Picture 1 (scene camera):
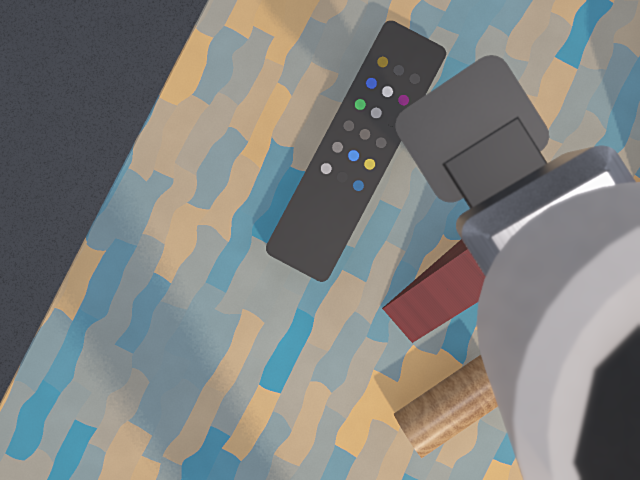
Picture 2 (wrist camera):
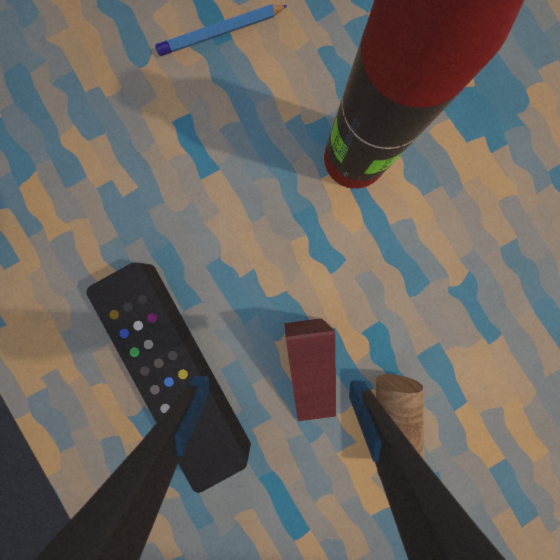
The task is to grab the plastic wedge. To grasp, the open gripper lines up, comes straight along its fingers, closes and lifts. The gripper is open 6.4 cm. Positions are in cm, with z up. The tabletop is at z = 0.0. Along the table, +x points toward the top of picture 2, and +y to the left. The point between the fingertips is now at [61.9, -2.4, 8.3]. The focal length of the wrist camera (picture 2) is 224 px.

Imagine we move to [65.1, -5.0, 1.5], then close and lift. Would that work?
No

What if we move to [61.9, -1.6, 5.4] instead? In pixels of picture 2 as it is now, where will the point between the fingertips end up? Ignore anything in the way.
[266, 363]

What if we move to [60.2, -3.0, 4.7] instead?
[290, 386]
